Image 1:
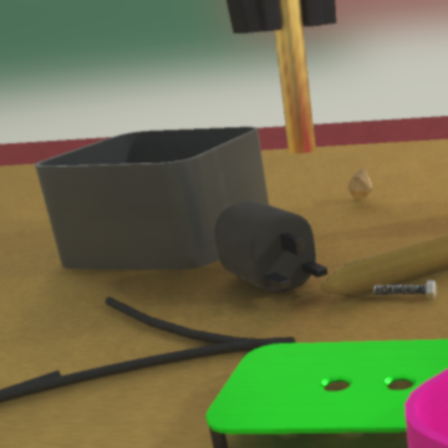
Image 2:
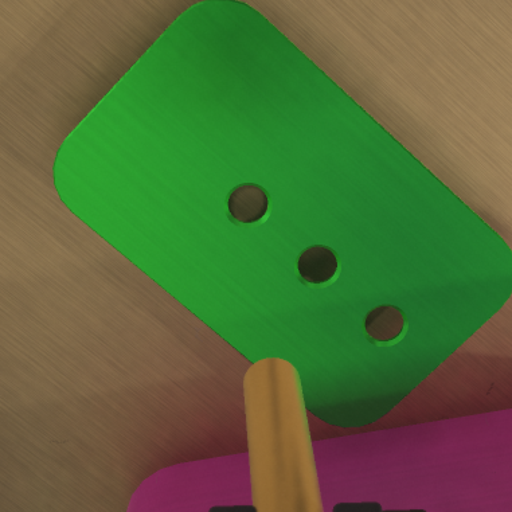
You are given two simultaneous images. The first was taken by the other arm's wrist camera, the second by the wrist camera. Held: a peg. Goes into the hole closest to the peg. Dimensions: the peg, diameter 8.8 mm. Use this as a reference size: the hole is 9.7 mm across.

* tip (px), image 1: [302, 150]
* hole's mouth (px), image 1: [336, 383]
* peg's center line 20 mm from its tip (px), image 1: [295, 86]
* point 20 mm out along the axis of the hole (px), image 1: [330, 333]
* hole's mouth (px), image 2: [248, 205]
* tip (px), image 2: [271, 382]
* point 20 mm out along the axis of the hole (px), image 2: [252, 237]
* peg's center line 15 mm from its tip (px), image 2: [279, 442]
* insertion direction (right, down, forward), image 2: [-0.02, -0.25, 0.97]
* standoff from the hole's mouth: 84.7 mm
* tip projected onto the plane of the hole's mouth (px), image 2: [247, 196]
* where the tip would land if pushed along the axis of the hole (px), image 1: [332, 381]
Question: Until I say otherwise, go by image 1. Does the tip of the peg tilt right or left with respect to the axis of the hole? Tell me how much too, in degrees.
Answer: left, 1°
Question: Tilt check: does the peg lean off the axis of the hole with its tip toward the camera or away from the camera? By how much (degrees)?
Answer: away, 2°
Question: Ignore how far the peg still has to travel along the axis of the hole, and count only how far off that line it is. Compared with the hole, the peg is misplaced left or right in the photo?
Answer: Left
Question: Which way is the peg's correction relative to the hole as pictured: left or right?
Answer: Right
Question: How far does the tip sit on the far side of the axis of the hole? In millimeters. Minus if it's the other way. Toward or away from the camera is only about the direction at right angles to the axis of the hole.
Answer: 2.0
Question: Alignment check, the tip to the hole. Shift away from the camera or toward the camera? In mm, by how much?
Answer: toward, 2.0 mm
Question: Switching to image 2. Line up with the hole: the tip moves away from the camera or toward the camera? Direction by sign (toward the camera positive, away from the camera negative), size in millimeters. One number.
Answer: -2.3
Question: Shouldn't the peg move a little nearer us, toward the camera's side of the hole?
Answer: No
